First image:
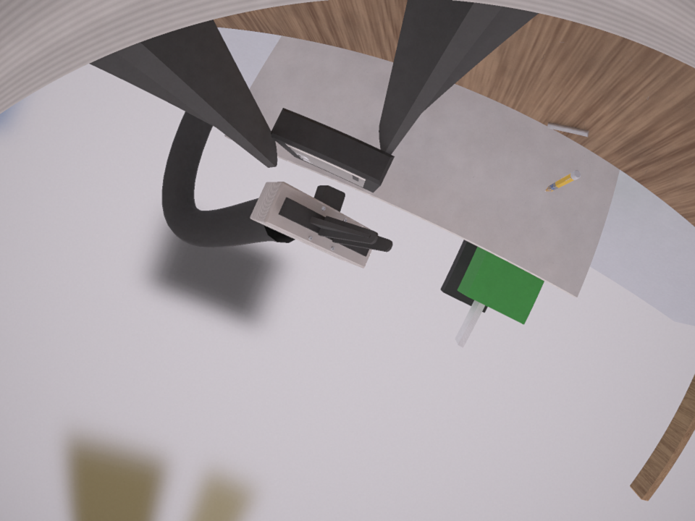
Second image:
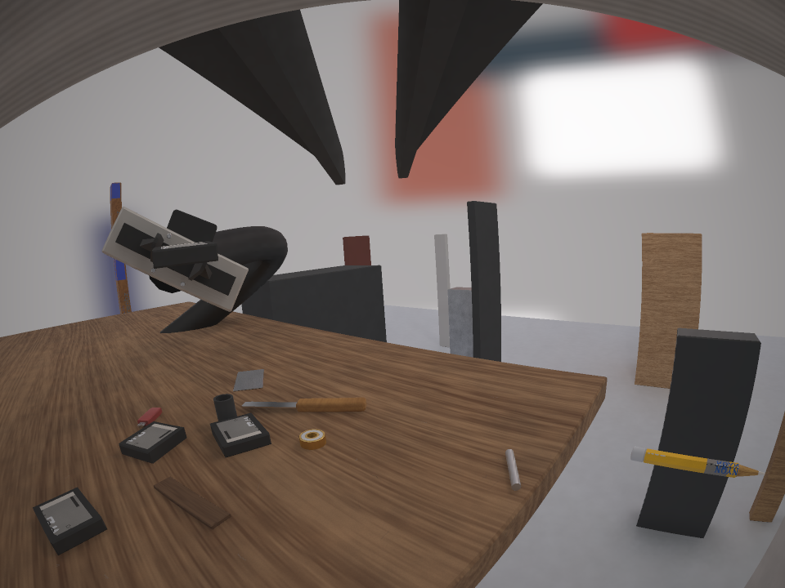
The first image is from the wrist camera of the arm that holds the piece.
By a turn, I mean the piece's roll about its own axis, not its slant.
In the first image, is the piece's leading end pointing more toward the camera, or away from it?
Away
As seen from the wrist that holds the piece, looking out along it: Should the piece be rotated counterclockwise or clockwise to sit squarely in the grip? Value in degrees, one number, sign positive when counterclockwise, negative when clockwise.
31
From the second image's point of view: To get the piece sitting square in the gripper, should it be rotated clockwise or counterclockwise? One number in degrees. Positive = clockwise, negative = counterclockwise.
31
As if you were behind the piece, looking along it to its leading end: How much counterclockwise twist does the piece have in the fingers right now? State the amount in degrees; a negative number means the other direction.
-31
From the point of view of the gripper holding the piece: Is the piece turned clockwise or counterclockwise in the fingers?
Clockwise
